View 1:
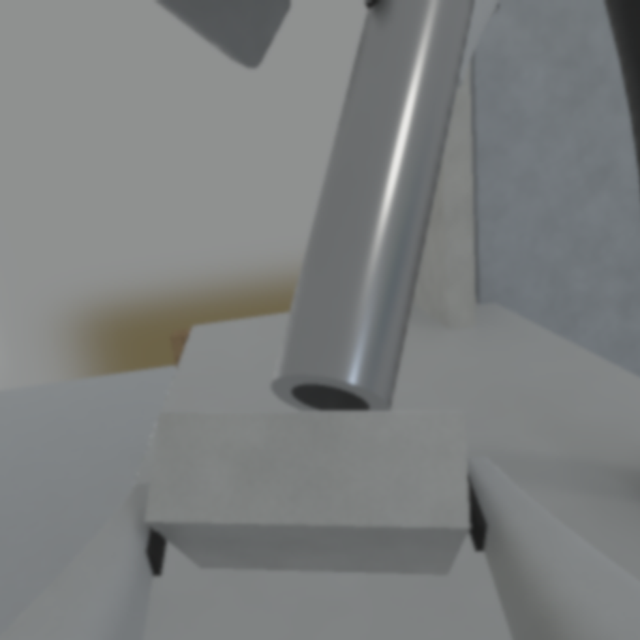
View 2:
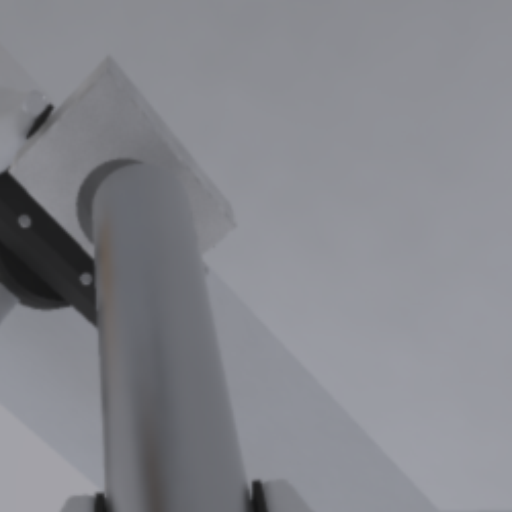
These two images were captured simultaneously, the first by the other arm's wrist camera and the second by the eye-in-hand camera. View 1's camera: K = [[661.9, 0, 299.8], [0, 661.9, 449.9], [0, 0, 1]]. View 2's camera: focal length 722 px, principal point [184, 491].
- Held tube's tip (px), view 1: [330, 400]
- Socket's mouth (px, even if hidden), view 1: [325, 445]
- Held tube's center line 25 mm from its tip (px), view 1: [350, 312]
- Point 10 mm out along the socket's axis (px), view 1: [326, 406]
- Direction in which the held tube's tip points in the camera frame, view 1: [-0.23, 0.94, -0.25]
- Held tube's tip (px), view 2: [141, 211]
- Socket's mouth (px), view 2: [125, 210]
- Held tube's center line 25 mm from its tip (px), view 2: [147, 257]
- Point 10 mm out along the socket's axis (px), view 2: [125, 220]
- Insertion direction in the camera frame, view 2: [-0.06, -0.63, 0.77]
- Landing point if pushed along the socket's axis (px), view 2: [141, 196]
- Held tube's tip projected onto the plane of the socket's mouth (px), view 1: [328, 456]
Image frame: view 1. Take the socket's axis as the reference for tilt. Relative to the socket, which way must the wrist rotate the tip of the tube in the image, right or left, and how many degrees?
Right, 10 degrees
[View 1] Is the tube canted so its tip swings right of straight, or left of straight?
Left
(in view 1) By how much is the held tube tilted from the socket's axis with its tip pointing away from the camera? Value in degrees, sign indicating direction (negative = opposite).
7
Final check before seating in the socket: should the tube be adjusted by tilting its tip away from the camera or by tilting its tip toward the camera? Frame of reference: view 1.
It should be adjusted by tilting its tip 7° toward the camera.
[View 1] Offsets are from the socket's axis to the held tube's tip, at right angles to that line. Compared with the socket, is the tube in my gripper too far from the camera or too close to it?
It's too far from the camera.
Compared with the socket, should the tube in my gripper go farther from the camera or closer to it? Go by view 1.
It should go closer to the camera.
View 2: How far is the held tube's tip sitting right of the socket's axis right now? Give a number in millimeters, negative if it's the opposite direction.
5.3
